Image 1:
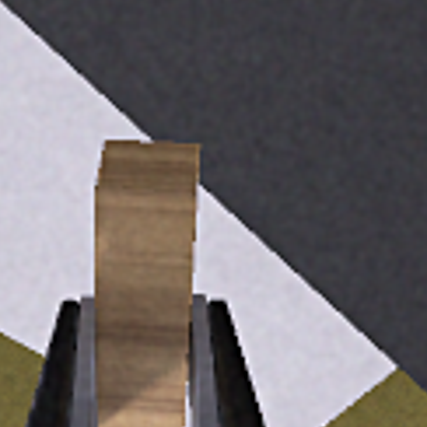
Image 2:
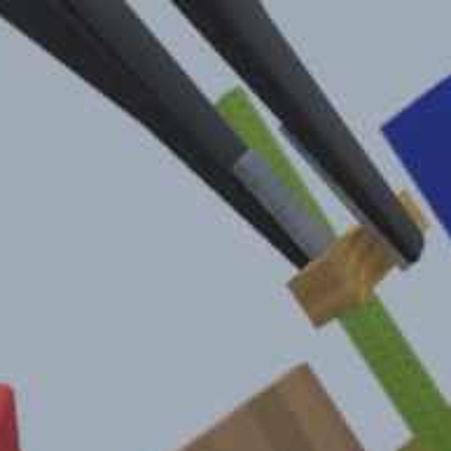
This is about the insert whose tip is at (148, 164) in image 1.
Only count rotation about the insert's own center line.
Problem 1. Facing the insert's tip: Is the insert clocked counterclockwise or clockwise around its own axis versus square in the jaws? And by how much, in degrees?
Clockwise, 4.6 degrees

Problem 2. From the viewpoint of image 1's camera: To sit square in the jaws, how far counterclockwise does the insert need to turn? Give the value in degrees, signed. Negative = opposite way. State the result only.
4.6

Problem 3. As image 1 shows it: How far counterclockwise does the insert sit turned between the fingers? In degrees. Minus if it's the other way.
-4.6
